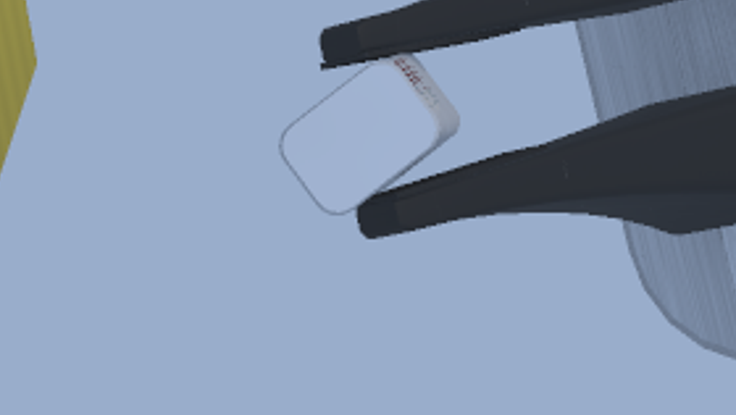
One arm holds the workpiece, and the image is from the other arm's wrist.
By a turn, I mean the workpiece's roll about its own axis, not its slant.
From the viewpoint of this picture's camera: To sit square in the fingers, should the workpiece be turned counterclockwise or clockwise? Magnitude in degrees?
clockwise, 24.6°
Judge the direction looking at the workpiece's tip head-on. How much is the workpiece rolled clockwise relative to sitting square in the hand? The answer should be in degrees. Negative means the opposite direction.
-24.6
